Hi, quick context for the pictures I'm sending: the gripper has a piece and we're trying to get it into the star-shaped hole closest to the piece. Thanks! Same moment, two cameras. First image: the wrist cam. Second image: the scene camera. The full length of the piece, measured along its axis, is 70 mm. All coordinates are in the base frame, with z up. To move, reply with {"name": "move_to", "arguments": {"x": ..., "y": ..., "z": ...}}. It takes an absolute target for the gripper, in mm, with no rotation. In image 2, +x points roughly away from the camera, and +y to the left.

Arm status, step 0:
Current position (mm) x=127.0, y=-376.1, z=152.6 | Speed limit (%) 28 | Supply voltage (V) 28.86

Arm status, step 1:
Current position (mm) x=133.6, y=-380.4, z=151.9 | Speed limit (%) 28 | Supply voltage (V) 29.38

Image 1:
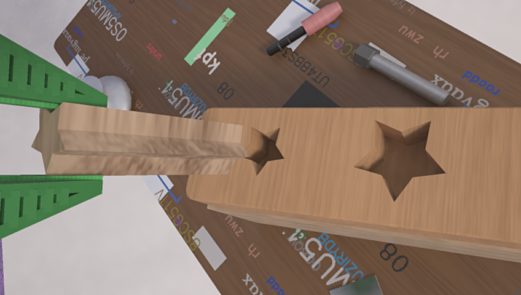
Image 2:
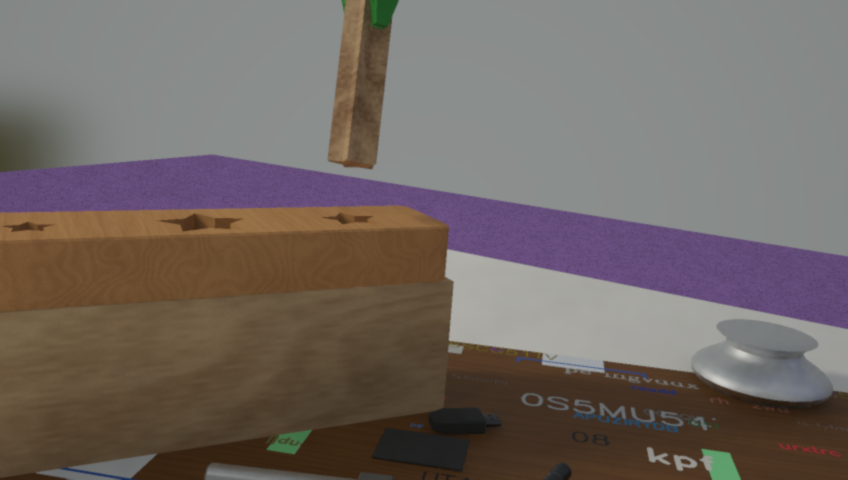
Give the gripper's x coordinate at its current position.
133.6
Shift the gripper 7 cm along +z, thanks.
{"name": "move_to", "arguments": {"x": 133.6, "y": -380.4, "z": 221.9}}
